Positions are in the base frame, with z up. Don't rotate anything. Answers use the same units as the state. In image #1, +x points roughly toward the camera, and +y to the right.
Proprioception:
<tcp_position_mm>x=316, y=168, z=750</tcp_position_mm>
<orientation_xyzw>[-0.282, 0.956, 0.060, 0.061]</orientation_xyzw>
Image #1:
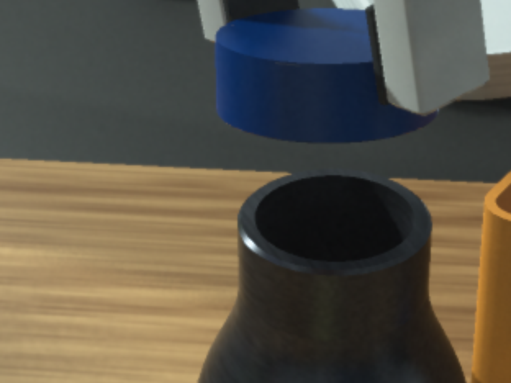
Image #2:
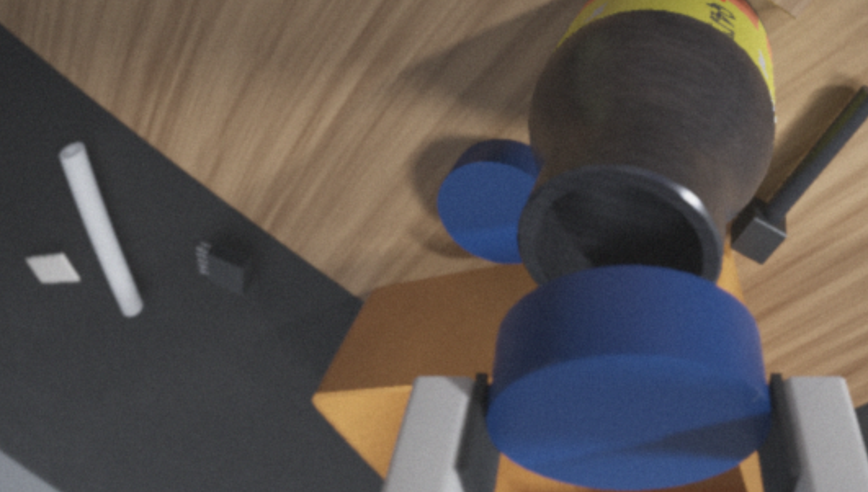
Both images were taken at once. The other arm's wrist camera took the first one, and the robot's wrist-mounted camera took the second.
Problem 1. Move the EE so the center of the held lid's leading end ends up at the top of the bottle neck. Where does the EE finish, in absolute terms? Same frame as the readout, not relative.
x=321, y=169, z=730
